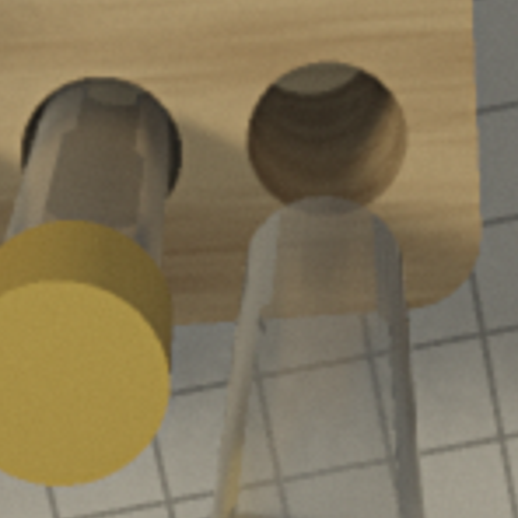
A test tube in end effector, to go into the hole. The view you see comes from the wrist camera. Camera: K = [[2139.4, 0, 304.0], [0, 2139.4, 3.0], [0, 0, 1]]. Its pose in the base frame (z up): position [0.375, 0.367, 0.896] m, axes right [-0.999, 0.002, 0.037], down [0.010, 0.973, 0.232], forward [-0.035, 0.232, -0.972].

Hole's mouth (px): [327, 139]
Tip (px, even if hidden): [324, 268]
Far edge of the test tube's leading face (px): [334, 335]
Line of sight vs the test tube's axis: 19°
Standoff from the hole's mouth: 30 mm
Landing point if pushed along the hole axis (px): [309, 154]
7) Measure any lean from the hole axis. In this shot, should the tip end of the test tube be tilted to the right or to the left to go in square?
It should be tilted to the left.
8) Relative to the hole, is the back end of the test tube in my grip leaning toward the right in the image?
No
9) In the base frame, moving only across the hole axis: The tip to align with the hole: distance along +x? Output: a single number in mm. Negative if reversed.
-2
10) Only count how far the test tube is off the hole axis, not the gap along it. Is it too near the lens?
No
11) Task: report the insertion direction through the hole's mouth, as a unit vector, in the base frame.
[0.00, 0.00, -1.00]
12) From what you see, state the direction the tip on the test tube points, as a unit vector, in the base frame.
[-0.05, 0.02, -1.00]
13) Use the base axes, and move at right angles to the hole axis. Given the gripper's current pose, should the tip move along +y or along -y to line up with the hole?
-y
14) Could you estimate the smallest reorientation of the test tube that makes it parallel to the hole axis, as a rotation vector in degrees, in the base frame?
[-1, -3, 0]
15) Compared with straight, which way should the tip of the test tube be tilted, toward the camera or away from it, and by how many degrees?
Toward the camera, 2°
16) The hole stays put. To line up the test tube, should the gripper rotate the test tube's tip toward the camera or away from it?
Rotate the tip 2° toward the camera.
